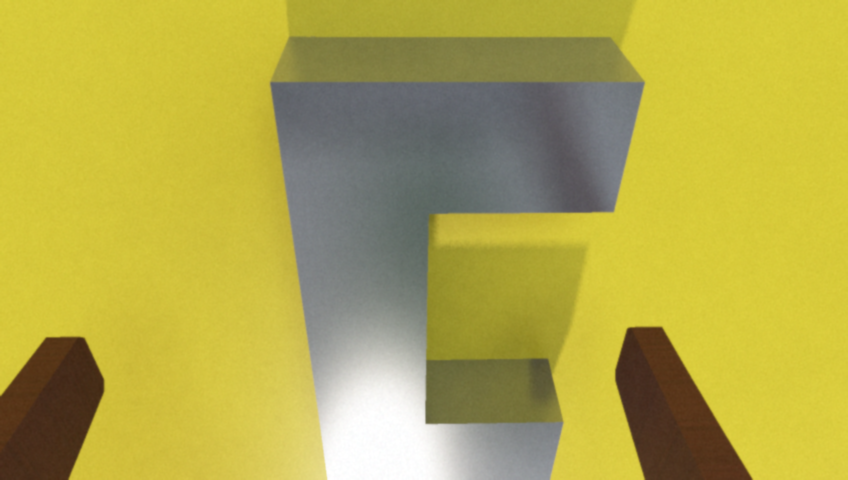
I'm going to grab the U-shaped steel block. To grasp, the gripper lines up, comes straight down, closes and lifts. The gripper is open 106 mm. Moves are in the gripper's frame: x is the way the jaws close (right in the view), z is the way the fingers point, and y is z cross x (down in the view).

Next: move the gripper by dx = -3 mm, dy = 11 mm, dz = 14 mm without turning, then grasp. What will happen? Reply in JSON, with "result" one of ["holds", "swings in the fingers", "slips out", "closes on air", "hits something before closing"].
{"result": "closes on air"}
